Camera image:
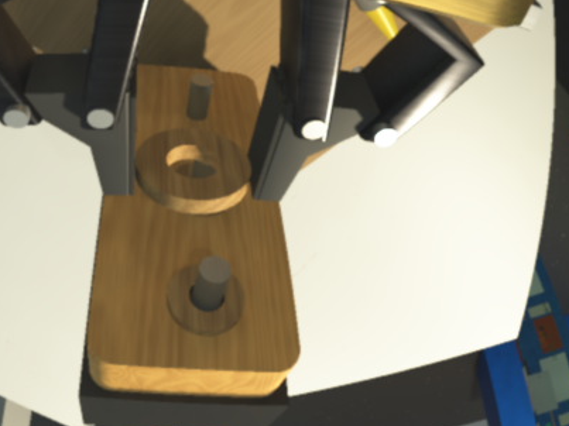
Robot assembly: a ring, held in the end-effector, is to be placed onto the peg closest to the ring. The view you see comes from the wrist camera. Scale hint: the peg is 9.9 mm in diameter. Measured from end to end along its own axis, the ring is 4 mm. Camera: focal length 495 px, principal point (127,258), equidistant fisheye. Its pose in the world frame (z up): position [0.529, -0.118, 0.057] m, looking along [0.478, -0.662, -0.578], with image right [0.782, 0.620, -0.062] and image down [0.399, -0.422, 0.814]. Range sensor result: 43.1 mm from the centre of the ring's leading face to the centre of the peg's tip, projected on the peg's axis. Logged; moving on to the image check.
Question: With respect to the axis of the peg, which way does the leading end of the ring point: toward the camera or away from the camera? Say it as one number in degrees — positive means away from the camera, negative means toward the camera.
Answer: -5
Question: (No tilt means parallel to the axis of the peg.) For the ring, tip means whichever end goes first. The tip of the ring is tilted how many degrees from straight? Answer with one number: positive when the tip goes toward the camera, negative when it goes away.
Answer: +5°
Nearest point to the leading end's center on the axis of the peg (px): (245,167)
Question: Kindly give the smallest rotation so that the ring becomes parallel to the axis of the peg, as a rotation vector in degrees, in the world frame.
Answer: [4, 3, -2]
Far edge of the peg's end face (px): (218,256)
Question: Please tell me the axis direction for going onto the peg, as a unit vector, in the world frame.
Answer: [0.60, -0.80, 0.00]
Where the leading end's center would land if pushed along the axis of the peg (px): (172,277)
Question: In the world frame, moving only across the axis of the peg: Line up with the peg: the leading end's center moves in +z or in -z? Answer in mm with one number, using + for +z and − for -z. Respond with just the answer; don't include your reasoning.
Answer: -4.1
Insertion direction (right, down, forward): [-0.03, 0.58, 0.82]
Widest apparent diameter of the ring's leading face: 113 px
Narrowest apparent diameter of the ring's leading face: 72 px
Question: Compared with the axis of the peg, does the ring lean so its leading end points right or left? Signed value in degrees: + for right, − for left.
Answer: 3
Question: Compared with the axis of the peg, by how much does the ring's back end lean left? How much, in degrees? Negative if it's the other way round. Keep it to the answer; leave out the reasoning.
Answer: 3
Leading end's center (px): (191,175)
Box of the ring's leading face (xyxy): [135, 141, 248, 214]
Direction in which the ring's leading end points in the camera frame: [-0.01, 0.65, 0.76]
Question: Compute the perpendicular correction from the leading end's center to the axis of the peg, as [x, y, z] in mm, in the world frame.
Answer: [10.5, 7.8, -4.1]
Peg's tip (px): (215,269)
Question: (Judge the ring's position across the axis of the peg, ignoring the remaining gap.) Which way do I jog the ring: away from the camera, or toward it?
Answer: away
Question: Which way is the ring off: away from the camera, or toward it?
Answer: toward
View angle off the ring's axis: 51°
